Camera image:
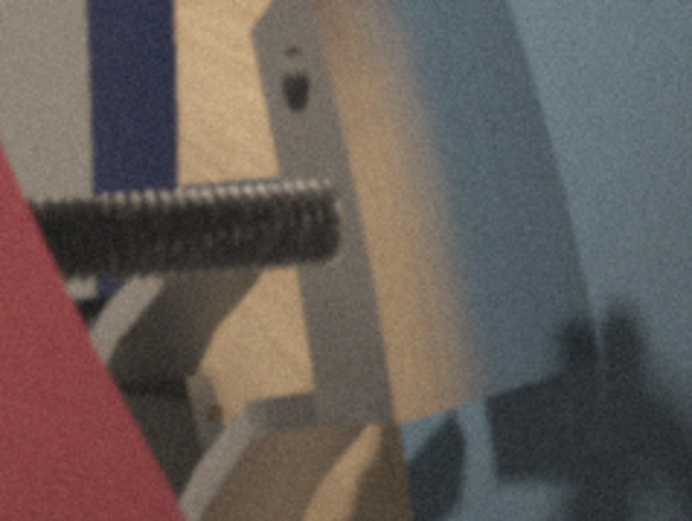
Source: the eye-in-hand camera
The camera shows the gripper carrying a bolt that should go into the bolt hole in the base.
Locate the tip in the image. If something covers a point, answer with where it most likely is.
[328, 222]
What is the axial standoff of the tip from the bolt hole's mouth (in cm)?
1.1
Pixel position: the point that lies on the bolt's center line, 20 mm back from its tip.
[156, 235]
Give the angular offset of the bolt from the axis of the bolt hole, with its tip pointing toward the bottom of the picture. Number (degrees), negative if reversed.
3.5
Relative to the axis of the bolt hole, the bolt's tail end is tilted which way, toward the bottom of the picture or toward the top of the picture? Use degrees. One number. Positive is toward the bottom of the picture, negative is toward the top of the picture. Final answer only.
-3.5
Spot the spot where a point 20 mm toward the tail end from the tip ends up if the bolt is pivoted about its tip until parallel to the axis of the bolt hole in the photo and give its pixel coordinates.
[158, 247]
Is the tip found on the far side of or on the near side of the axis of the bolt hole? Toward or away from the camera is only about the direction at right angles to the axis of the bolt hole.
Near side
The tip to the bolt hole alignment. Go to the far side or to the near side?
Far side
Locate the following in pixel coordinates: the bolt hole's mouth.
[294, 80]
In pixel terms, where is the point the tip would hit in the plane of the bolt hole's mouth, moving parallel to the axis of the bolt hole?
[409, 207]
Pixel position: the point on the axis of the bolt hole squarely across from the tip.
[227, 88]
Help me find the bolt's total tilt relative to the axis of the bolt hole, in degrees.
3.8
